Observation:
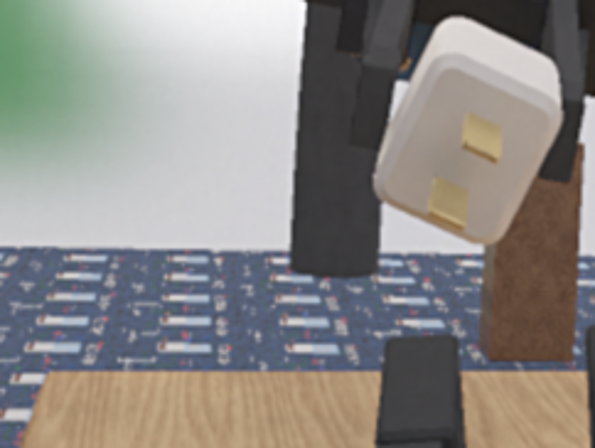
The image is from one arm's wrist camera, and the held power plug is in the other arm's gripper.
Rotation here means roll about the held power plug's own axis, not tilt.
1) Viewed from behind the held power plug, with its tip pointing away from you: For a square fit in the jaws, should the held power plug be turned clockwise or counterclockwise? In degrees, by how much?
clockwise, 15.6°
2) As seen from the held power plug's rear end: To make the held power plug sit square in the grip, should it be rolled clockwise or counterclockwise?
clockwise
